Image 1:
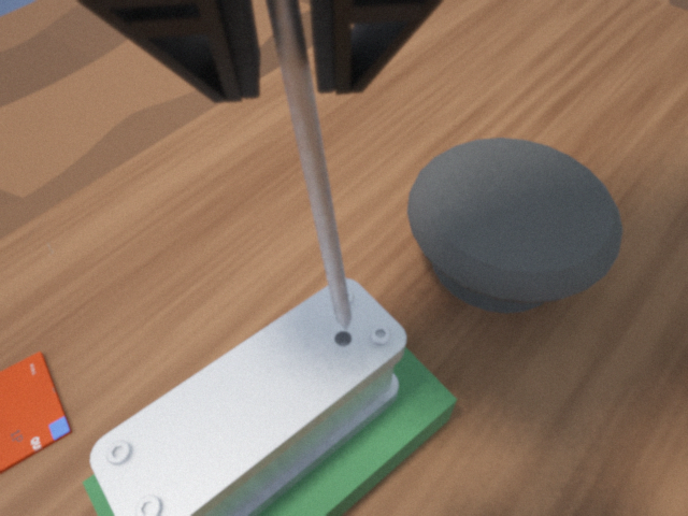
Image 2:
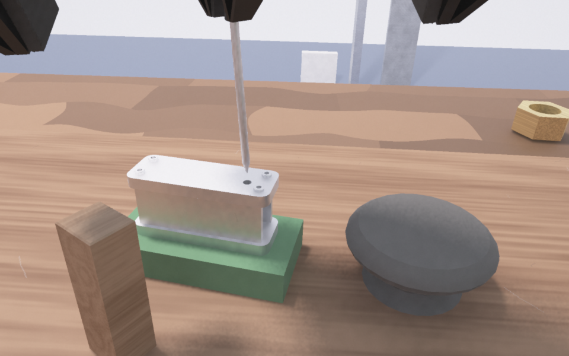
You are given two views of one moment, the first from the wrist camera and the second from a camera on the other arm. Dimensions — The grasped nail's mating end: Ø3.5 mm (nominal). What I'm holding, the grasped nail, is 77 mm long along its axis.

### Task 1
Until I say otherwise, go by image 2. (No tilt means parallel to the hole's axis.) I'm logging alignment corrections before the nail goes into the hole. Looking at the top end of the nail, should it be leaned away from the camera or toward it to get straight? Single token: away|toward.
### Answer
toward
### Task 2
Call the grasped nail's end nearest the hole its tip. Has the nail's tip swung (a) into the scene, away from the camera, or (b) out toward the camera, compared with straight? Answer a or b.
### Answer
b
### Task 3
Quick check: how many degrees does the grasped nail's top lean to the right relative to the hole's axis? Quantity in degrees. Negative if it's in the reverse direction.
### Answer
-3.4
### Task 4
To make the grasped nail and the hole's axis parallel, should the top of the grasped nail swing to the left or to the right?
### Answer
Right
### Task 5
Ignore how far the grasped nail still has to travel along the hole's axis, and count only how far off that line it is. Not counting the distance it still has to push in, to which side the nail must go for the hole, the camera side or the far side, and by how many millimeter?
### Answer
To the far side, 1 mm.
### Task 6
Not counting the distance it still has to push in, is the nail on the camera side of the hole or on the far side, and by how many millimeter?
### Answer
On the camera side, 1 mm.
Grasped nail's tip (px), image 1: [346, 329]
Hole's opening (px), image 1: [343, 338]
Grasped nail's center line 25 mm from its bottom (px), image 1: [333, 264]
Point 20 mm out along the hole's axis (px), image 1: [341, 290]
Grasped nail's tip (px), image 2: [246, 172]
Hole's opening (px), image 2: [247, 182]
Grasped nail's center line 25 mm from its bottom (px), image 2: [242, 119]
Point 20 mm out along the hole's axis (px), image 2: [246, 142]
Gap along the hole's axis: 5 mm
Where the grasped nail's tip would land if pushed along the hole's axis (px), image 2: [247, 183]
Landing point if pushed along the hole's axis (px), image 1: [346, 340]
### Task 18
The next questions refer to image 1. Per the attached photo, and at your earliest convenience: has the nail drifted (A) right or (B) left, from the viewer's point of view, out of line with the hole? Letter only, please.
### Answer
A
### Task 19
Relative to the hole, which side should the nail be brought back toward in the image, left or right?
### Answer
Left
